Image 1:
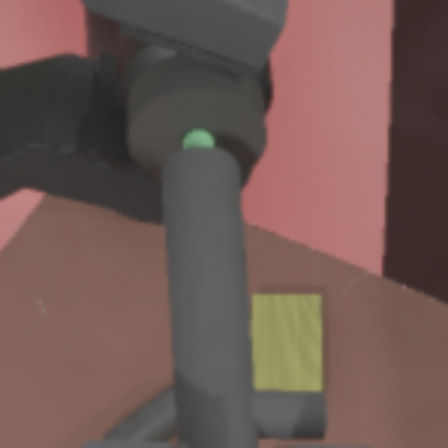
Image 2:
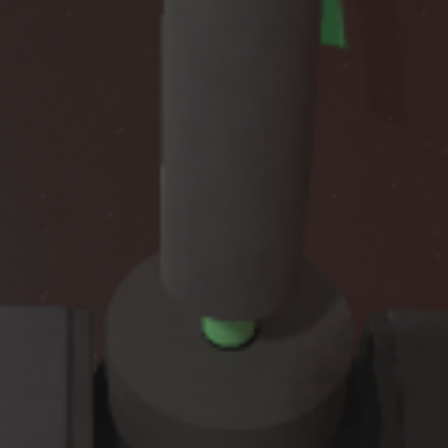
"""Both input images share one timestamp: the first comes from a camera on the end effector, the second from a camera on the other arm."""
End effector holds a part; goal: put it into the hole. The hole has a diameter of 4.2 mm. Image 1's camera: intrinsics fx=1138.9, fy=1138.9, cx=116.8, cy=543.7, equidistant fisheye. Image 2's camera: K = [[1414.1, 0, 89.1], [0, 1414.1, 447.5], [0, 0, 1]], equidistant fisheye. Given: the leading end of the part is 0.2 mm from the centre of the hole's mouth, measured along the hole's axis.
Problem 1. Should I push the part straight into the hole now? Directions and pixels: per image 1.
Yes. It's lined up and straight, so guide it straight in.
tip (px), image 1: [198, 140]
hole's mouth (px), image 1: [198, 140]
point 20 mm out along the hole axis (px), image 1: [203, 256]
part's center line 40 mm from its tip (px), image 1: [214, 397]
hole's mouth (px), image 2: [230, 327]
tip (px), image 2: [228, 326]
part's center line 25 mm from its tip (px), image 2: [241, 49]
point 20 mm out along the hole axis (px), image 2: [245, 117]
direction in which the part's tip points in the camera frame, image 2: [0.04, 0.57, 0.82]
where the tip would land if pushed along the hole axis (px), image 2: [228, 328]
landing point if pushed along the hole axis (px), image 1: [198, 139]
